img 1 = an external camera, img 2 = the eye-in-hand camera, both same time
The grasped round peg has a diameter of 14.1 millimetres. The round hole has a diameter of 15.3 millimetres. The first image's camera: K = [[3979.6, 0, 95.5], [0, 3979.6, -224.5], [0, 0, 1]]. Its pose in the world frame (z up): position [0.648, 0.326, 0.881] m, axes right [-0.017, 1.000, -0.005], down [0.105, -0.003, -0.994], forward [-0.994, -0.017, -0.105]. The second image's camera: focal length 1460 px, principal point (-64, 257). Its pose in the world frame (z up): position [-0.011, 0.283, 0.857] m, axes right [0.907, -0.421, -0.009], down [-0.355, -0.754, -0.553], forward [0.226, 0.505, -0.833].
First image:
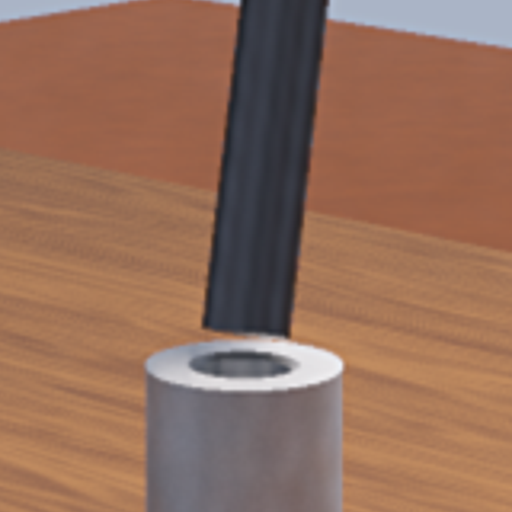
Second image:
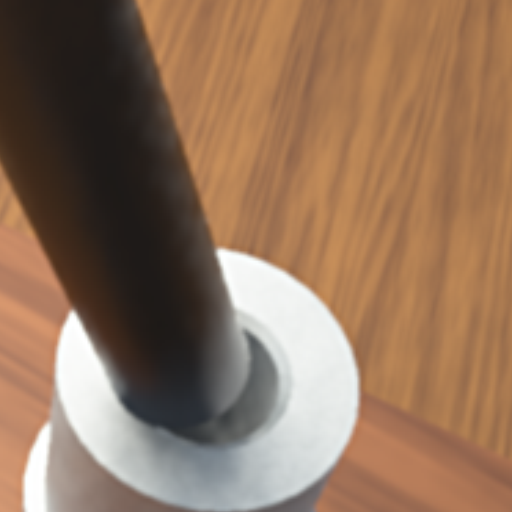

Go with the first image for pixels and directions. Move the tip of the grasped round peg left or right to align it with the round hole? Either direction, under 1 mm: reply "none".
none
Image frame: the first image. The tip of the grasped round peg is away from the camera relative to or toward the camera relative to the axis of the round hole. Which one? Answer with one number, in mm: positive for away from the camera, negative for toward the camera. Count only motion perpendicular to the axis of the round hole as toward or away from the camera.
3.7
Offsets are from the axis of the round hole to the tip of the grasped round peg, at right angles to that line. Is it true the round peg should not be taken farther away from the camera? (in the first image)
Yes
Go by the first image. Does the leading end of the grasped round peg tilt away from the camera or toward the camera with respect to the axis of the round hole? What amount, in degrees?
17° toward
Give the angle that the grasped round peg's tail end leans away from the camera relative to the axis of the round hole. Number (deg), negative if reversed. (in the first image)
17
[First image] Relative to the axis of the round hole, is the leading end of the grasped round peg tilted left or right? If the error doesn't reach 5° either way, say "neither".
left
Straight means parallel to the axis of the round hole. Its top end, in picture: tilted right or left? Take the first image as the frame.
right
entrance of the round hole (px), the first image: (243, 364)
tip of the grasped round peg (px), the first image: (245, 334)
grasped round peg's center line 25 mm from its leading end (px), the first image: (264, 175)
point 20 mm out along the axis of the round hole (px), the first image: (243, 238)
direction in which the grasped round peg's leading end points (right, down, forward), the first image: [-0.12, 0.98, -0.18]
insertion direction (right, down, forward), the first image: [0.00, 0.99, 0.11]
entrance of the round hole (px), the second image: (207, 372)
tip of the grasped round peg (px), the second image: (178, 364)
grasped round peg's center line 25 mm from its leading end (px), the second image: (124, 231)
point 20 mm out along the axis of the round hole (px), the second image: (238, 264)
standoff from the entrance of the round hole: 3.9 mm
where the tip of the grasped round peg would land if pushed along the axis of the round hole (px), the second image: (173, 383)
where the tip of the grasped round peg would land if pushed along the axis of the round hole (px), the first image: (245, 358)
